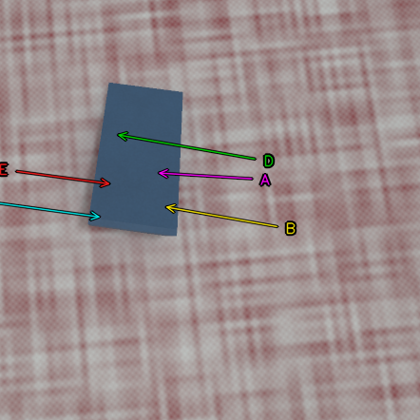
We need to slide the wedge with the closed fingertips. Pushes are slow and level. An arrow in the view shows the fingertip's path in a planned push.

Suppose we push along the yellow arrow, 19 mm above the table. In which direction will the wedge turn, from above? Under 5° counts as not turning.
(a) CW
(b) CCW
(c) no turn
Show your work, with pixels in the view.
The push goes from (277, 226) to (166, 207).
In the view, it goes mostly left.
The center of mass is at (135, 174).
The push's line passes below the center of mass.
Pushing left, below the center of mass, turns it clockwise.
Answer: a
